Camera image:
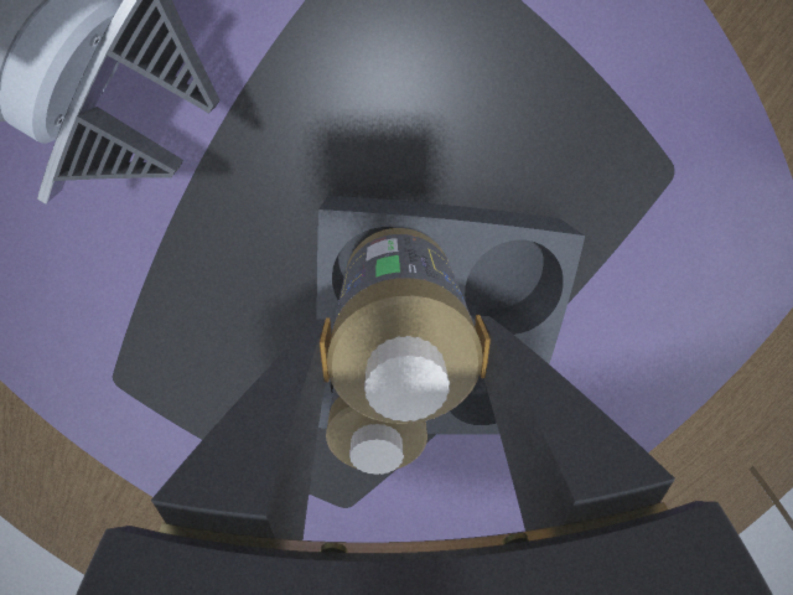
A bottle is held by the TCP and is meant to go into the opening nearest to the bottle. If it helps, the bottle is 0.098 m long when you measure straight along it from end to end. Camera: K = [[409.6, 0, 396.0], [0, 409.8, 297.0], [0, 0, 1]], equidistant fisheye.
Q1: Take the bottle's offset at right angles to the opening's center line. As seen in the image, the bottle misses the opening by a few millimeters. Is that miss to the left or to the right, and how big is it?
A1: To the right, 6.5 mm
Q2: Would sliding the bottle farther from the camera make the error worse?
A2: No
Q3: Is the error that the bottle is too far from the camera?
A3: No
